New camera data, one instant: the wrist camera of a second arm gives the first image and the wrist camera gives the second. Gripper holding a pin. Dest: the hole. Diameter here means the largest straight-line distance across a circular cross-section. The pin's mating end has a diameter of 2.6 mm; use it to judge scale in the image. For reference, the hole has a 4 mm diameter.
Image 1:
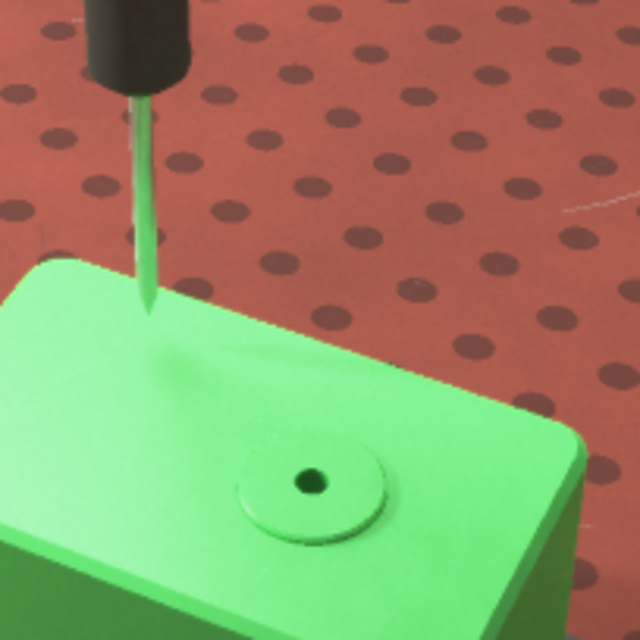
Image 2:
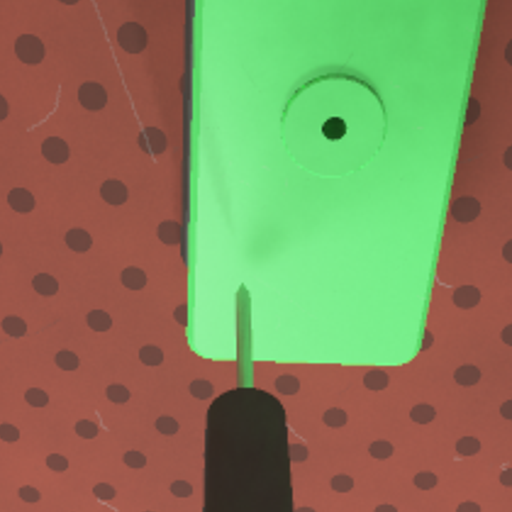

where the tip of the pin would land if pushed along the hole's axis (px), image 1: (149,331)
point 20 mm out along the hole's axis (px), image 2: (347,180)
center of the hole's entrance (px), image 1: (311,481)
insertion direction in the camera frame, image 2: [-0.01, -0.57, 0.82]
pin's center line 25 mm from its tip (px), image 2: (244,366)
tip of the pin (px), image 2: (242,284)
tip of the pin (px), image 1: (148,314)
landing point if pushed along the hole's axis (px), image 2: (242,275)

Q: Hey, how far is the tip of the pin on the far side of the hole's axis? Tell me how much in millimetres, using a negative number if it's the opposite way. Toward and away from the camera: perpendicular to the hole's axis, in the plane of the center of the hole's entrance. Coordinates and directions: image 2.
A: 24.5

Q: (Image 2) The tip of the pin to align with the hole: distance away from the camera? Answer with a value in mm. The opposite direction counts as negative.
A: -24.5
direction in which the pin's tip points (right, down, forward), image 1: [0.02, 0.77, 0.64]
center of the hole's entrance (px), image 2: (334,128)
